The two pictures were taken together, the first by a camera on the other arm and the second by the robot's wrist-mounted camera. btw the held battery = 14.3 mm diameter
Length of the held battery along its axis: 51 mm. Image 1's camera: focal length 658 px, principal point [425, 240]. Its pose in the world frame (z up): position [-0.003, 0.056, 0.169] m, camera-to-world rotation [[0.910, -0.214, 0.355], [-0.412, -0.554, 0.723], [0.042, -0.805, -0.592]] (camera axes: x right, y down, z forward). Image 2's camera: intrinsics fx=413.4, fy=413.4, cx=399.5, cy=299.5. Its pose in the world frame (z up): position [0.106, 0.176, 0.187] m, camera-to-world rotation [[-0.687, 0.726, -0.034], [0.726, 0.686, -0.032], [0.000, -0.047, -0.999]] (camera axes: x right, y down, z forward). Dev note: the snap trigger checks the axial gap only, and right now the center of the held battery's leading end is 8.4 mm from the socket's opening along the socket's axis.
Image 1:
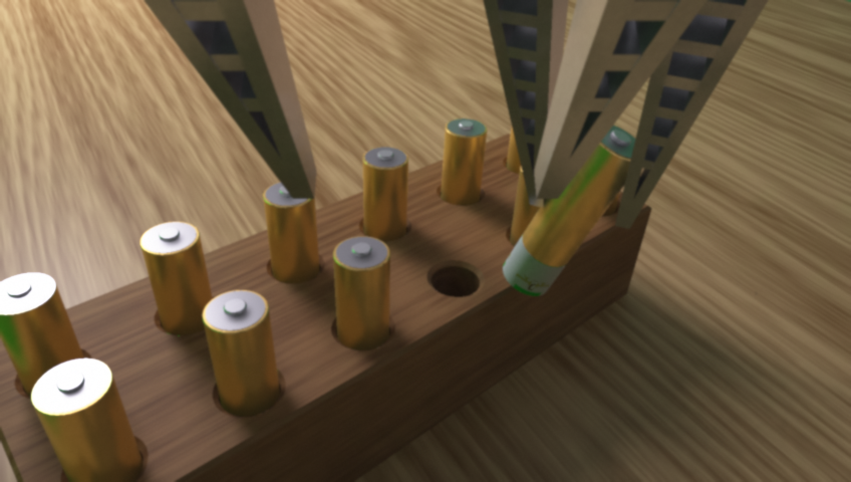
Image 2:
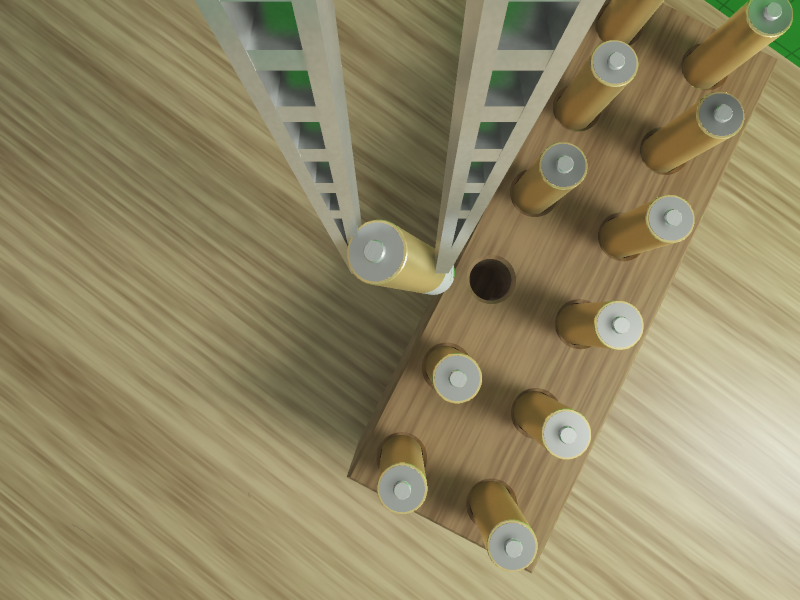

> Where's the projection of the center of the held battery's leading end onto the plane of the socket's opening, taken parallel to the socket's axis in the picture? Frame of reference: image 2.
[431, 276]

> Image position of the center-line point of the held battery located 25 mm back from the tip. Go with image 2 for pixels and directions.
[410, 264]

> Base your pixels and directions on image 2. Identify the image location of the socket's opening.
[491, 279]

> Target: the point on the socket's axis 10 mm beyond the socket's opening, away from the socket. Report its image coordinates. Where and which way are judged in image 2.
[497, 276]

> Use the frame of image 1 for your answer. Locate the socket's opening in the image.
[455, 278]

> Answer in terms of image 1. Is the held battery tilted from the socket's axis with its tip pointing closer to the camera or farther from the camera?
farther

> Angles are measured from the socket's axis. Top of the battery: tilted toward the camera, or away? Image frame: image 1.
Toward

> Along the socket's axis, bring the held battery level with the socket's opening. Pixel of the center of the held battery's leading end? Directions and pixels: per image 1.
[521, 299]

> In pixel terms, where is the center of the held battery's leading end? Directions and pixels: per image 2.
[433, 273]

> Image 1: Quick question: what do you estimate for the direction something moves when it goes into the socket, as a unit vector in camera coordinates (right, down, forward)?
[-0.04, 0.80, 0.59]

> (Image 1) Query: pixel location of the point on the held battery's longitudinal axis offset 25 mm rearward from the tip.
[567, 215]

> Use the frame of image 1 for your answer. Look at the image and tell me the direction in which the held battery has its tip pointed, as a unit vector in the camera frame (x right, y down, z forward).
[-0.35, 0.68, 0.64]

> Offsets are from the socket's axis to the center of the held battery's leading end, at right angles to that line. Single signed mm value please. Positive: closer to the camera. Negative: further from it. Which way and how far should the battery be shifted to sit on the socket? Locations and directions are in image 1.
-5.9

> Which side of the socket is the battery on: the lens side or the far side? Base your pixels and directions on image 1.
the lens side

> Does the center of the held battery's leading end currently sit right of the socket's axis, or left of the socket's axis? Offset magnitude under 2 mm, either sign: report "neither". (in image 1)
right

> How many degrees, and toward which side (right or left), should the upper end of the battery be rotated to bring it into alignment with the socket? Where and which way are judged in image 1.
18.8° to the left

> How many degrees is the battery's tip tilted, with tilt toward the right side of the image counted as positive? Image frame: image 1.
-18.8°

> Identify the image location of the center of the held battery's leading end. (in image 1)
[525, 277]

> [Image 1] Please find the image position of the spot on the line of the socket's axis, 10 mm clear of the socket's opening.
[458, 251]

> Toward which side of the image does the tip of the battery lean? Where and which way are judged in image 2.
Right

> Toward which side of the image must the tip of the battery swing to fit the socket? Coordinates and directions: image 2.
Left
